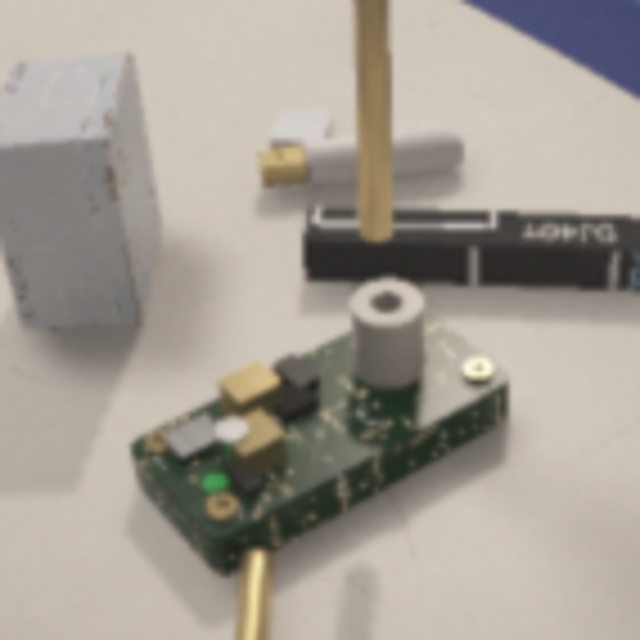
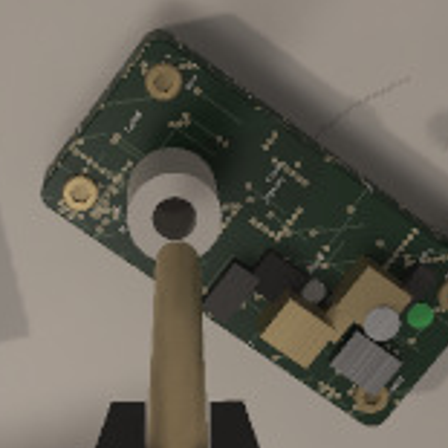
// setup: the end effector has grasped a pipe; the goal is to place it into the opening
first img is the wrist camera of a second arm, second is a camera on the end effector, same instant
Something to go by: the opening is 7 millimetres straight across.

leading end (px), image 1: (376, 231)
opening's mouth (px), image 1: (387, 302)
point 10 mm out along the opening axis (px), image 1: (385, 261)
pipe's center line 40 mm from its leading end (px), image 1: (372, 42)
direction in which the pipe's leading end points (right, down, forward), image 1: [0.07, 0.70, 0.71]
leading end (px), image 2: (177, 261)
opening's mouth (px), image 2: (174, 218)
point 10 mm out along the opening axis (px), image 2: (176, 237)
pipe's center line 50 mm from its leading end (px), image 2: (177, 390)
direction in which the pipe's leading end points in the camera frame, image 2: [-0.02, -0.30, 0.95]
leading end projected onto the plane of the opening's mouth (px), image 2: (174, 228)
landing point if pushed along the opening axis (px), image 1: (379, 301)
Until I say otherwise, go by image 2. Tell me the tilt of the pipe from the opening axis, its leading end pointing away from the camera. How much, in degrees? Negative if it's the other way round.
+1
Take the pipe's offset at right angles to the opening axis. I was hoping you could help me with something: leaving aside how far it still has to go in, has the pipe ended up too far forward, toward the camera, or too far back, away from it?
back
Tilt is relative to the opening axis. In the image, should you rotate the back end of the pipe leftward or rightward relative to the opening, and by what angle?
Rightward, 2°
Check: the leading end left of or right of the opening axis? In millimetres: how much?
0 mm
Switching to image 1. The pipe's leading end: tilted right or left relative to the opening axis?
left
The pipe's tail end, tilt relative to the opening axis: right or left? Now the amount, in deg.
right, 2°
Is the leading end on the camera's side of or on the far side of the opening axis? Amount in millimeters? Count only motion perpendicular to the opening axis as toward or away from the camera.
0 mm
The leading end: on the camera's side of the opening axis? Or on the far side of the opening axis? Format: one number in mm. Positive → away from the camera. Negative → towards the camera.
0
